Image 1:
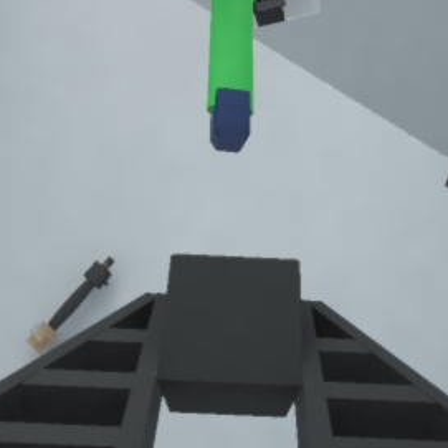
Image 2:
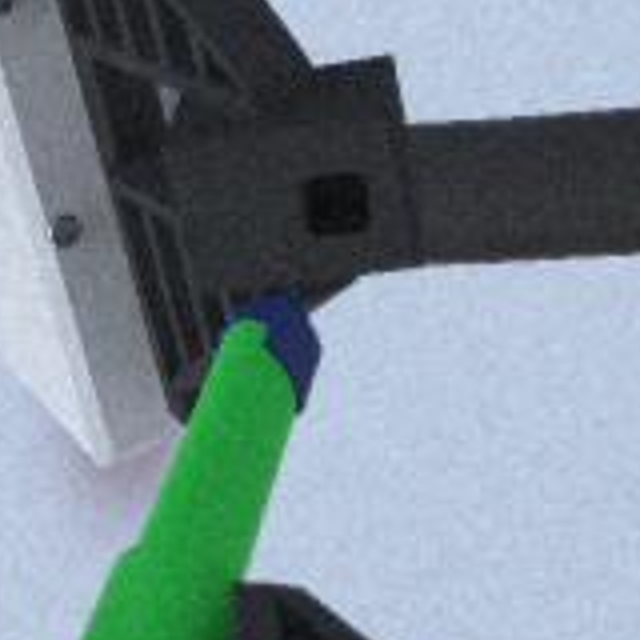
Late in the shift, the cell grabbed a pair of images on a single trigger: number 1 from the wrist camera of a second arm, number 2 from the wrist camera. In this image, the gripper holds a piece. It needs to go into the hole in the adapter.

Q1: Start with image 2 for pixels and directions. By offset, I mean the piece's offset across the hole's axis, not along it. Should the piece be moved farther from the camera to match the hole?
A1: Yes

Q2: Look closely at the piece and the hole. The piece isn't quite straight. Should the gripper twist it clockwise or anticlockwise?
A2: clockwise
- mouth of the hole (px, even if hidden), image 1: (234, 293)
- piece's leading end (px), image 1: (229, 146)
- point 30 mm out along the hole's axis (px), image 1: (242, 134)
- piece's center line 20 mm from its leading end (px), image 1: (231, 54)
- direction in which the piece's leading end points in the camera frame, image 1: [0.00, 0.85, -0.52]
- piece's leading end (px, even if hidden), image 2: (279, 322)
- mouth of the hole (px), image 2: (335, 204)
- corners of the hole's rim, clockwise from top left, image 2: (295, 179), (362, 169), (375, 229), (308, 239)
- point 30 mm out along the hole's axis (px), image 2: (319, 372)
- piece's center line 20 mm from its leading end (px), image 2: (228, 462)
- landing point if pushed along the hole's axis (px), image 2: (299, 189)
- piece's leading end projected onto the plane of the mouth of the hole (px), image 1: (220, 286)

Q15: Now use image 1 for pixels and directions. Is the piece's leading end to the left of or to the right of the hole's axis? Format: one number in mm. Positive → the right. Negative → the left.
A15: -2
